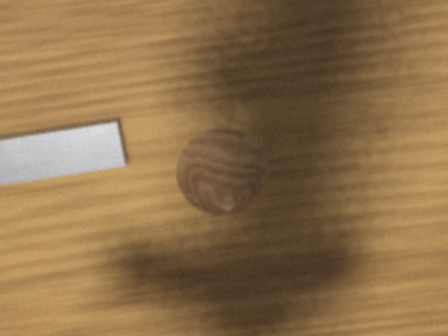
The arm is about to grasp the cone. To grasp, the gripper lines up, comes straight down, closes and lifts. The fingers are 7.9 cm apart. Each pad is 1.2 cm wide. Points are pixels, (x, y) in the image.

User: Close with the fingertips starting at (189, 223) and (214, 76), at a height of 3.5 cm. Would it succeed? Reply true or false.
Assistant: false
